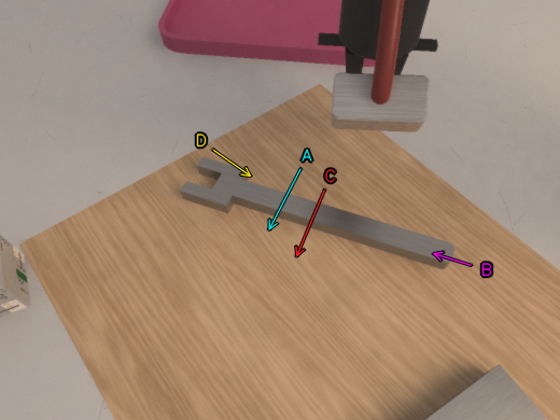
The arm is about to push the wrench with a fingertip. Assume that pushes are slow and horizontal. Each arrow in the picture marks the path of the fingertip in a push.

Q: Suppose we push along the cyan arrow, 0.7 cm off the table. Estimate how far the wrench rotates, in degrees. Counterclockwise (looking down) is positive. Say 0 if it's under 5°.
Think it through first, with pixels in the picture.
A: The push goes from (300, 168) to (269, 229).
In the picture, it goes mostly down.
The center of mass is at (302, 211).
The push's line passes left of the center of mass.
Pushing down, left of the center of mass, turns it counterclockwise.
Answer: 21
